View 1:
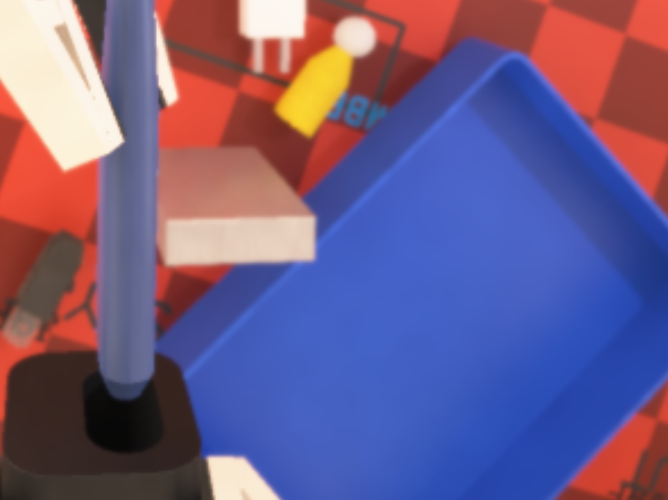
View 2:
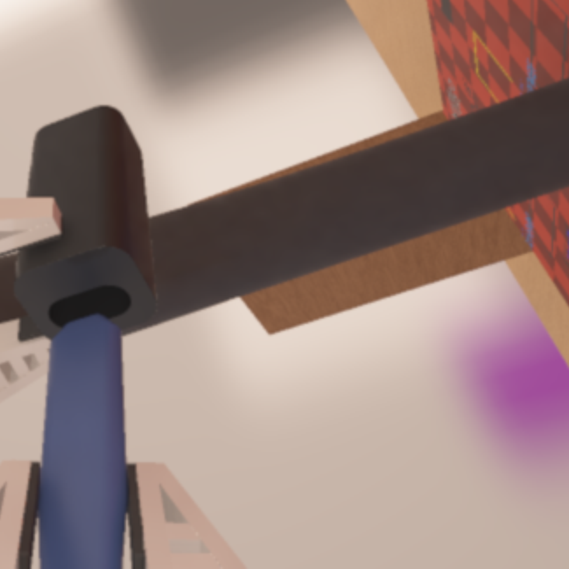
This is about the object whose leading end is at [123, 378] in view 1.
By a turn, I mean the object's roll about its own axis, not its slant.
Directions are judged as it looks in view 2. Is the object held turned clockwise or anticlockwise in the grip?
Anticlockwise

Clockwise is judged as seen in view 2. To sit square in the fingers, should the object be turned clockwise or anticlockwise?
Clockwise

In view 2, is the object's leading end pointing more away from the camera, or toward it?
Away

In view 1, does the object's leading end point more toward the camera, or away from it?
Away

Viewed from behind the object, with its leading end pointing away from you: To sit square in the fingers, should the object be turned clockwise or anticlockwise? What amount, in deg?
Clockwise, 25°

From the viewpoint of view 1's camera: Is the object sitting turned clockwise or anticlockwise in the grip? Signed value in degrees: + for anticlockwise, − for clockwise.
+25
